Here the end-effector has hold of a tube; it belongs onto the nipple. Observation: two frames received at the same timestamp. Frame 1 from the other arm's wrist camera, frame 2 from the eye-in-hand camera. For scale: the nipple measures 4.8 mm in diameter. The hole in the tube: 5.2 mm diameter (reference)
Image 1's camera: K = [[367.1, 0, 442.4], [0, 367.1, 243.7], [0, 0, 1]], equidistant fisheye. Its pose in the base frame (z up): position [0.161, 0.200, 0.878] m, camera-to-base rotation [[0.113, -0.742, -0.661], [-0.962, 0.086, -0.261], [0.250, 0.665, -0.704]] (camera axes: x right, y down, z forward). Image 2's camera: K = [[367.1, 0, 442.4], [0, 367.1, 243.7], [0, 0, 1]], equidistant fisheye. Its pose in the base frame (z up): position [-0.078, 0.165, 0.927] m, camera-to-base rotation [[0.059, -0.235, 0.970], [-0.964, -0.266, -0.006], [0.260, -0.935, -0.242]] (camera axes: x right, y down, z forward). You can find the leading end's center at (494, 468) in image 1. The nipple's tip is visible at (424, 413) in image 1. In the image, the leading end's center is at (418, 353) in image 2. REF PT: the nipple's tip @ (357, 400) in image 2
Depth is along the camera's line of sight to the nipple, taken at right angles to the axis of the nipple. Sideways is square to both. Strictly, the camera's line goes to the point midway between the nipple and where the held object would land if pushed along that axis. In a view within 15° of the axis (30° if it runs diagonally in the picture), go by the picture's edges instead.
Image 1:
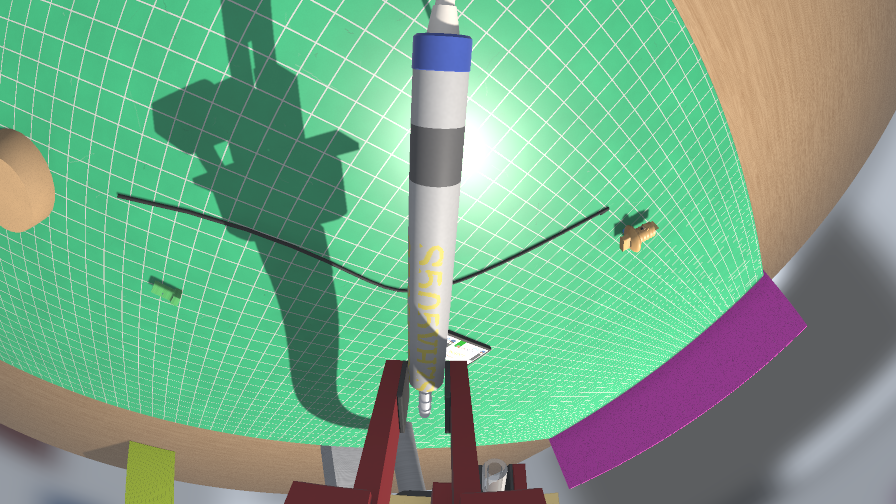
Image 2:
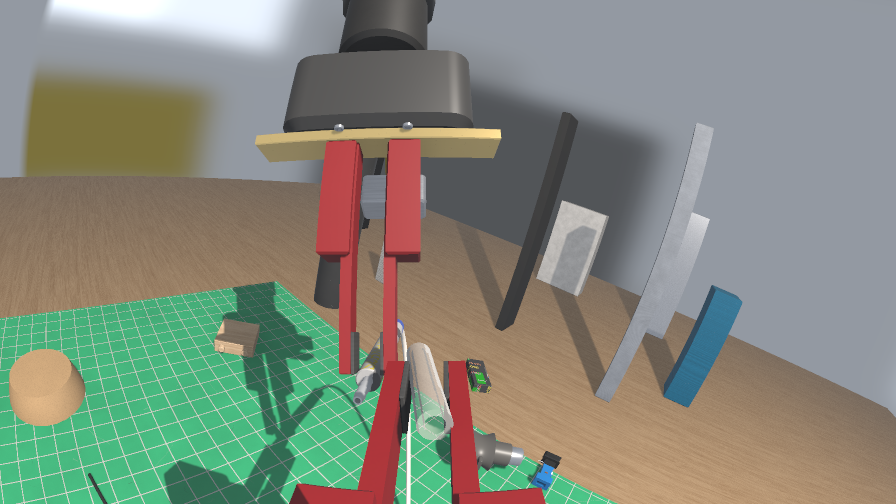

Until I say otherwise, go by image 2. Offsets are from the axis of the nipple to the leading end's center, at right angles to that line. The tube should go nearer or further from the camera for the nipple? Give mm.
Further, 29 mm.
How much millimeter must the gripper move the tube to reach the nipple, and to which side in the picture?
15 mm to the left
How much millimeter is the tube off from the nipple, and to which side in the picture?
15 mm to the right
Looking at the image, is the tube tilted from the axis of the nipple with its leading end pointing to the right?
No
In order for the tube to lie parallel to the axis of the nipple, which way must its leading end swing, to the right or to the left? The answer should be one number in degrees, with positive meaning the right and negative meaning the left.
8
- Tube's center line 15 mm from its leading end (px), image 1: (493, 484)
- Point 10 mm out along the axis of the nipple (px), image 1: (424, 427)
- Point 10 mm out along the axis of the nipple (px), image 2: (351, 412)
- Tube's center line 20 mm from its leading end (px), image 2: (423, 375)
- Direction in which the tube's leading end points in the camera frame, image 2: [-0.14, -0.05, 0.99]
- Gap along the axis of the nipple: 3 mm
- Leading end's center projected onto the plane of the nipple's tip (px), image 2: (419, 351)
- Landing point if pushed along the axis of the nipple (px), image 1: (496, 465)
